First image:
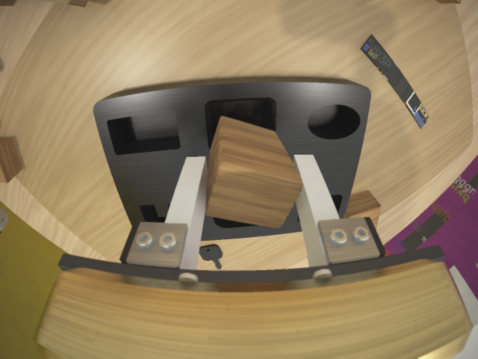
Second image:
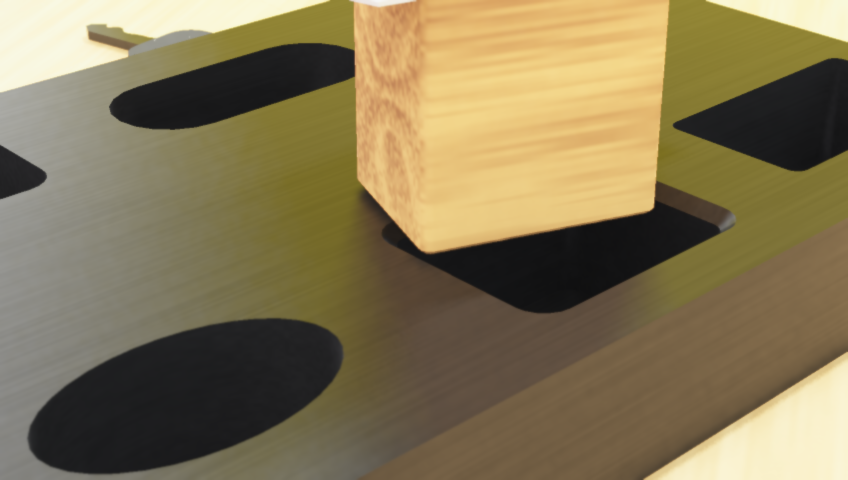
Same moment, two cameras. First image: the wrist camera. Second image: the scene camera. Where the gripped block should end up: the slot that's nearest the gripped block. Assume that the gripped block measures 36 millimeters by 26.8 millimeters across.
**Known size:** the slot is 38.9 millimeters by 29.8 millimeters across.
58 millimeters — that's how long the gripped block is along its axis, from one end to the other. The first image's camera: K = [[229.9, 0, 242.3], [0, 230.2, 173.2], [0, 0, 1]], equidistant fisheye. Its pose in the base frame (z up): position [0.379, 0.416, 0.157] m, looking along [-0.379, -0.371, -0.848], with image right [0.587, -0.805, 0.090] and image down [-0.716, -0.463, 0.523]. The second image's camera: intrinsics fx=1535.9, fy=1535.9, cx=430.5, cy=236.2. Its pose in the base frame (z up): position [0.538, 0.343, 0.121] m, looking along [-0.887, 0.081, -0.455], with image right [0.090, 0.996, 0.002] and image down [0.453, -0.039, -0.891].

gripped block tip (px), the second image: [502, 195]
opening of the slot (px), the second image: [560, 225]
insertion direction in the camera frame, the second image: [0.00, 0.89, 0.45]
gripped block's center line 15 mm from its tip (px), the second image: [505, 99]
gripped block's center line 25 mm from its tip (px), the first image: [246, 161]
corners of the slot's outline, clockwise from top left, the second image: [386, 232], [575, 155], [731, 218], [542, 310]
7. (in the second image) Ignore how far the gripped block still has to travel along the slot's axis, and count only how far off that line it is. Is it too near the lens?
No
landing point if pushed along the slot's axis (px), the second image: [502, 199]
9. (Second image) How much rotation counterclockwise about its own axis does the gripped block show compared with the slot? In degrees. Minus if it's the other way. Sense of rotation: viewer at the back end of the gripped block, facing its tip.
-20
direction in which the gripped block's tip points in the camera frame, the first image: [-0.09, -0.52, 0.85]
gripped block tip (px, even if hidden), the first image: [242, 142]
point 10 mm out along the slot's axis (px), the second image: [563, 160]
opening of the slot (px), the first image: [241, 125]
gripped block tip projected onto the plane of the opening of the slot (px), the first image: [242, 142]
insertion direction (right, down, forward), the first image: [-0.09, -0.52, 0.85]
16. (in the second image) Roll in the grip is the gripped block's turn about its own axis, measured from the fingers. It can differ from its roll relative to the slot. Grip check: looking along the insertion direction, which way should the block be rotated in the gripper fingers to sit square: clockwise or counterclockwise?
Counterclockwise
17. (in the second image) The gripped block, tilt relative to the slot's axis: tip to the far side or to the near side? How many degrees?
0 degrees
